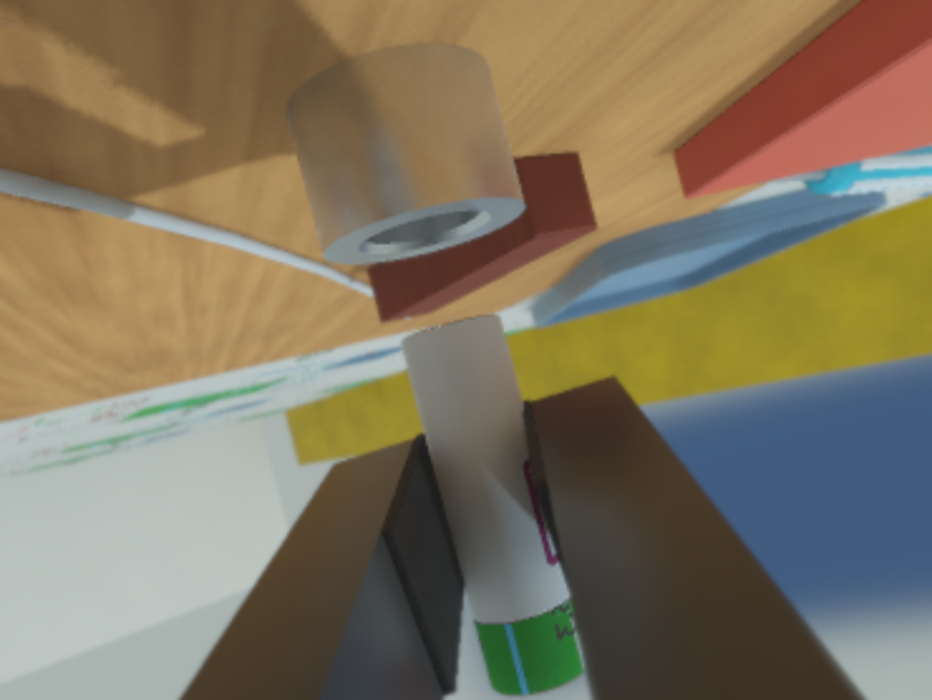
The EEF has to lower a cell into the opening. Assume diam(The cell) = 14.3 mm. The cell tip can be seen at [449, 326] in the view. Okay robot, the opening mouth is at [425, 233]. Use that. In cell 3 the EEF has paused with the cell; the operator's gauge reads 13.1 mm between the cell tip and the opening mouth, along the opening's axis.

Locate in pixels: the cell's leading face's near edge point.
[448, 322]

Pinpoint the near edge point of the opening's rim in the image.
[421, 220]

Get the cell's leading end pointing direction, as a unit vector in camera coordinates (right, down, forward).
[-0.25, -0.97, -0.01]

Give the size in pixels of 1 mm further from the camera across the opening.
1.5

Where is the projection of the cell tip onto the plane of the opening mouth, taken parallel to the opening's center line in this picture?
[425, 235]
